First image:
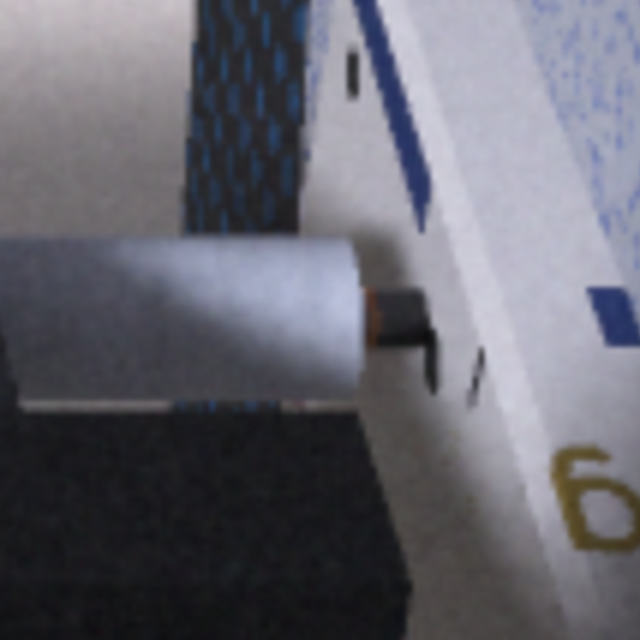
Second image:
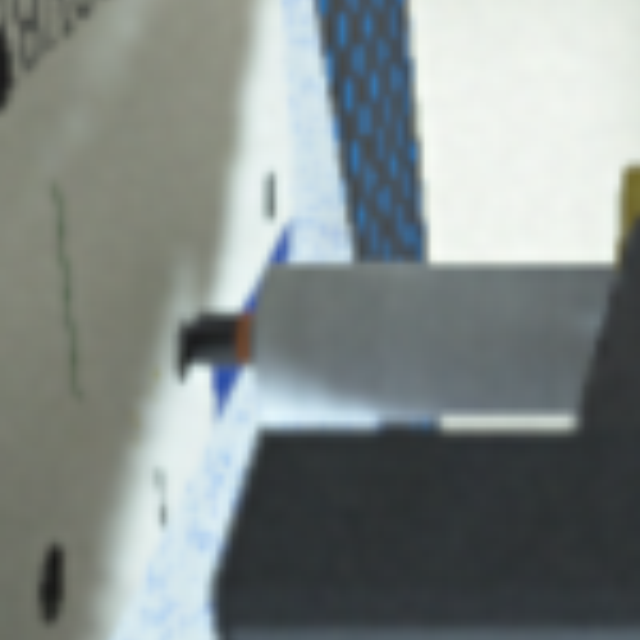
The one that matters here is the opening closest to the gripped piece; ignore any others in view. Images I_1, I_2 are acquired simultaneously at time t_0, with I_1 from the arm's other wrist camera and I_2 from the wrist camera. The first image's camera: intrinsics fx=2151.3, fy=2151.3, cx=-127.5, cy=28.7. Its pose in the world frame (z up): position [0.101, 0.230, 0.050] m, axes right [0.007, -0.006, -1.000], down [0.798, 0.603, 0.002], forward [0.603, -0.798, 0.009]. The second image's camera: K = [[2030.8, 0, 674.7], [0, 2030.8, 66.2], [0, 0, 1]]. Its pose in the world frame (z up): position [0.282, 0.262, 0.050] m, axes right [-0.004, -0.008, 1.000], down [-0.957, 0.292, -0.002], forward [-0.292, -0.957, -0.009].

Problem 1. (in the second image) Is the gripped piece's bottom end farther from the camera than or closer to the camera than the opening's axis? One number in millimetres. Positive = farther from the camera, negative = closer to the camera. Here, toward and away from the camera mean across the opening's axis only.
3

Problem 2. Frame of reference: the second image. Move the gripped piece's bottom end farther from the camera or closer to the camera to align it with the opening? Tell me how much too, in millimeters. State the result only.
Closer, 3 mm
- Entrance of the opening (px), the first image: x=432, y=359
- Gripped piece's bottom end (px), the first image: x=422, y=318
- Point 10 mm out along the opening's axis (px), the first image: x=295, y=359
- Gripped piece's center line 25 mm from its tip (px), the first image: x=85, y=318
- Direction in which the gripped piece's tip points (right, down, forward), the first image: [1.00, 0.00, -0.01]
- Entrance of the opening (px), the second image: x=183, y=350
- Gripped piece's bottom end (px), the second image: x=197, y=340
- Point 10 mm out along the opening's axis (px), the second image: x=313, y=350
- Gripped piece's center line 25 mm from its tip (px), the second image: x=513, y=340
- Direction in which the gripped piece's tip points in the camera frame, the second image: [-1.00, 0.00, 0.01]
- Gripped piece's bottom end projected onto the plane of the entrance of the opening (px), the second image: x=195, y=340
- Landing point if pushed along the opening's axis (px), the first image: x=424, y=318
